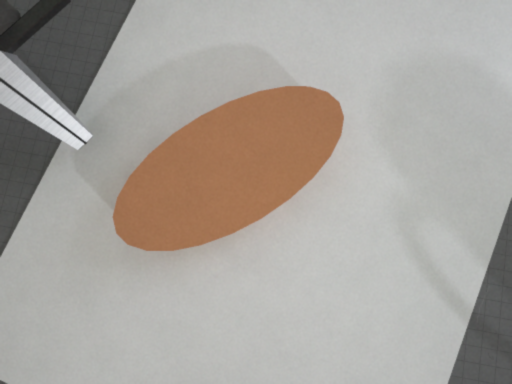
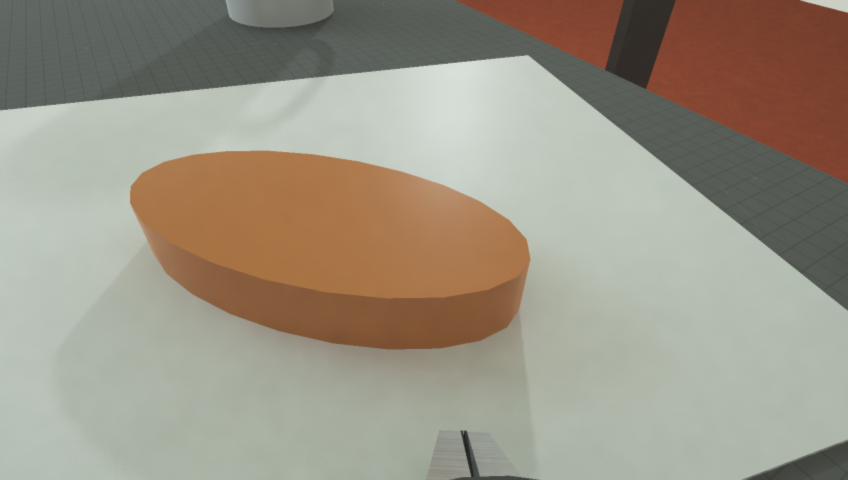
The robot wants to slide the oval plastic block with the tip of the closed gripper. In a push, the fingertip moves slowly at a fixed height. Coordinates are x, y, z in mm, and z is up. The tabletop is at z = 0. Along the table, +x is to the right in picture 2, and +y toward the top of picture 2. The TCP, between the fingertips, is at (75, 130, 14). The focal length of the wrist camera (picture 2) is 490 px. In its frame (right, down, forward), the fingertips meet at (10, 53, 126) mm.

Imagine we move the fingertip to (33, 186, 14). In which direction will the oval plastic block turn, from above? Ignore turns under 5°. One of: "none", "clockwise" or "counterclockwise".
none

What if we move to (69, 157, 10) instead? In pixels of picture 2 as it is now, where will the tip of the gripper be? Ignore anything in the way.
(435, 366)
